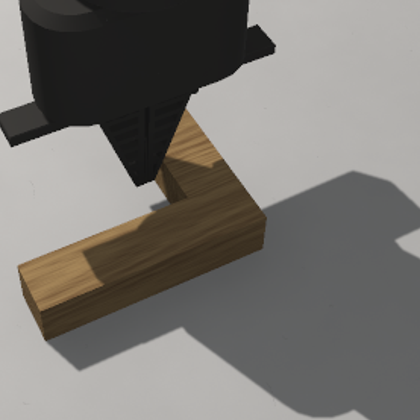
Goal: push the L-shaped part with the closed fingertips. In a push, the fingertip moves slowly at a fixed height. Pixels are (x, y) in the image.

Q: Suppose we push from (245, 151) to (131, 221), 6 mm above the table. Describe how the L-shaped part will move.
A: It slides along with almost no turn.

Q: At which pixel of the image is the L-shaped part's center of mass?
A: (155, 199)

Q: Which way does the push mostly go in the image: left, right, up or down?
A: left
